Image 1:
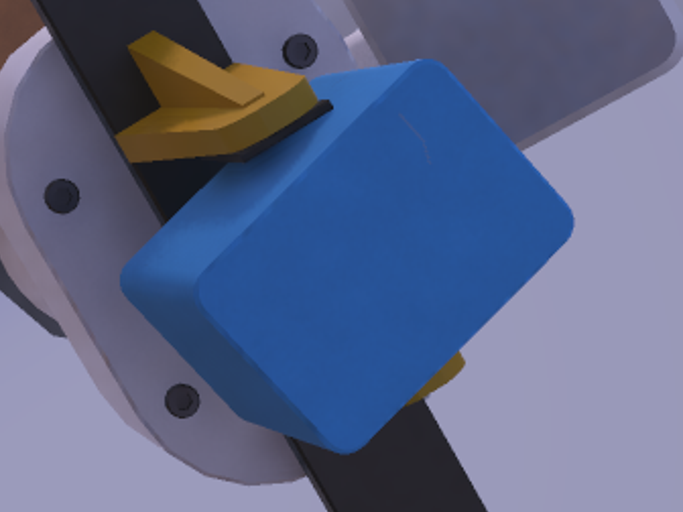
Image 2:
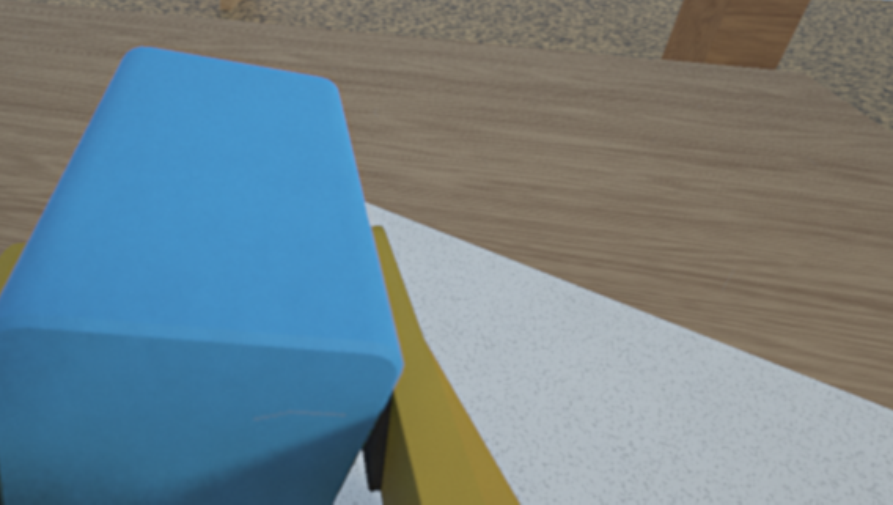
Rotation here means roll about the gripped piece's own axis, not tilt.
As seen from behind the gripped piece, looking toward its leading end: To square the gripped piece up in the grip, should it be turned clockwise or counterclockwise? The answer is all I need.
counterclockwise
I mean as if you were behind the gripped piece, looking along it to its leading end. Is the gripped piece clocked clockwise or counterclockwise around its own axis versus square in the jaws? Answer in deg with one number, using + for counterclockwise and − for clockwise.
-13
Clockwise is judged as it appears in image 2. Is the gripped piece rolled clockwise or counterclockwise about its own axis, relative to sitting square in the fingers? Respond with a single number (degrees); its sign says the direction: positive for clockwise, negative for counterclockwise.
13
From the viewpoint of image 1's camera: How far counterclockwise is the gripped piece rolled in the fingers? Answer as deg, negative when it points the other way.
13
